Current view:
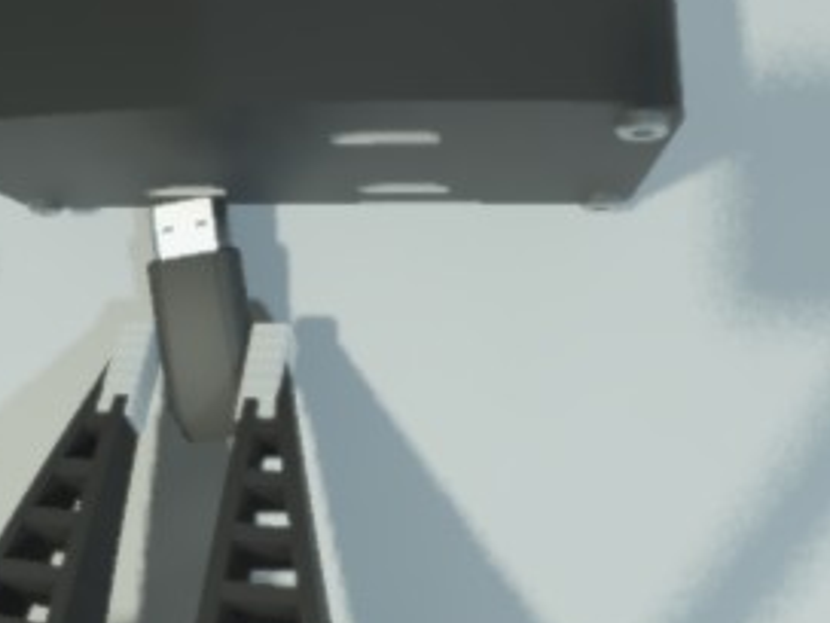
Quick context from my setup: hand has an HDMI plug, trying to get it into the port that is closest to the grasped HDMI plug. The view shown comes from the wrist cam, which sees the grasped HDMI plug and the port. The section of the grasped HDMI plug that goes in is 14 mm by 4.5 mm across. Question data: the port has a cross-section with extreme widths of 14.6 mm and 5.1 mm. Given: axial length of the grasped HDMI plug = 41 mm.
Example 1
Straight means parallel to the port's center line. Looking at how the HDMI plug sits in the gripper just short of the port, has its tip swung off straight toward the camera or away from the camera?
Its tip has swung 4° toward the camera.
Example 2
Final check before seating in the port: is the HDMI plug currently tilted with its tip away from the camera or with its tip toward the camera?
It is tilted with its tip 4° toward the camera.
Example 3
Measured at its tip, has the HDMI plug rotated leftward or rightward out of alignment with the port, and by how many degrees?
Leftward, 11°
